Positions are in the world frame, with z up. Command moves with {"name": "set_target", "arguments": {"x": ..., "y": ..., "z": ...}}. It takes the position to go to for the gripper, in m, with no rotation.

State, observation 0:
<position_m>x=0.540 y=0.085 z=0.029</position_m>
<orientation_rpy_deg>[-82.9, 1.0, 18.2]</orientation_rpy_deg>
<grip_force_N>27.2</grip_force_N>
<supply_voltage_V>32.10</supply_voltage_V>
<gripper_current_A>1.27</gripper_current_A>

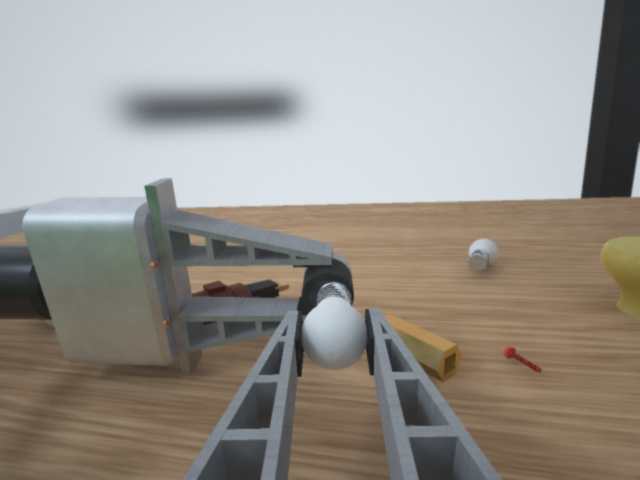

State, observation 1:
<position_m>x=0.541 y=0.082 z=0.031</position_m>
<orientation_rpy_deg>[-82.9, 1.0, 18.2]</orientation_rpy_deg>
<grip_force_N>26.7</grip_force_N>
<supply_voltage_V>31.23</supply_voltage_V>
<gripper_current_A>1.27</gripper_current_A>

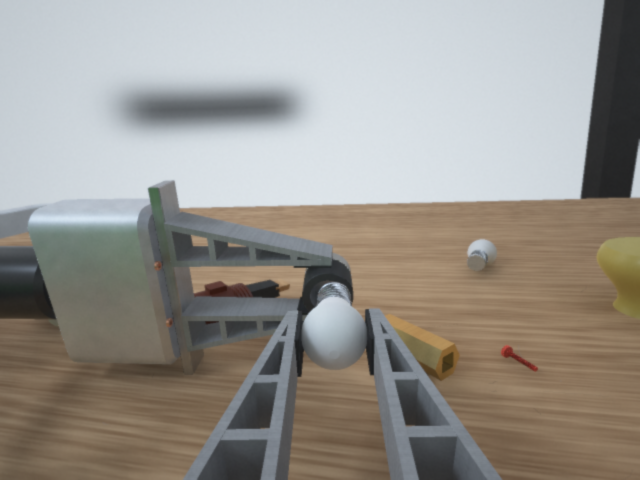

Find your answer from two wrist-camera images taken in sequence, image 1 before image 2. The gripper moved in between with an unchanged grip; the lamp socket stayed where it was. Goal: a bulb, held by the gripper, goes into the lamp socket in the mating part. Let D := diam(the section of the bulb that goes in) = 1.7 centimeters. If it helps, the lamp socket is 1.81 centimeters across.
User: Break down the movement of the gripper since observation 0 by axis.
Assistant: x=0.001 y=-0.003 z=0.002
